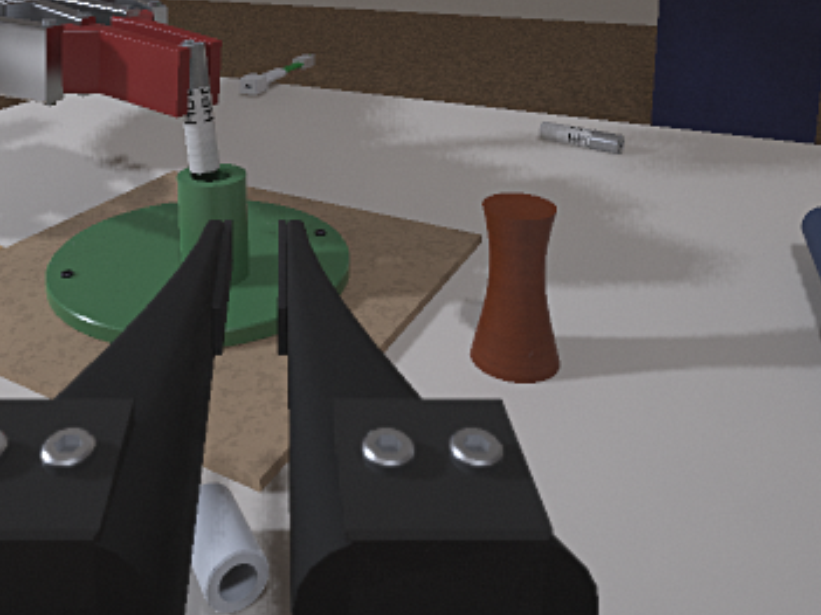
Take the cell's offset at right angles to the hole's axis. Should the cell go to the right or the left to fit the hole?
It should go to the right.

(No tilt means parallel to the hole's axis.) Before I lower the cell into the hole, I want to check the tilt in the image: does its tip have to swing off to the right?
No

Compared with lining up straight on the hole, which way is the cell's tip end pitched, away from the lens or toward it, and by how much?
Toward the lens, 4.9°

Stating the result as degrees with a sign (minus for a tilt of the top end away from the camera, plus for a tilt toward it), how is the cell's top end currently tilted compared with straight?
-4.9°

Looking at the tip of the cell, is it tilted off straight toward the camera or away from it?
Toward
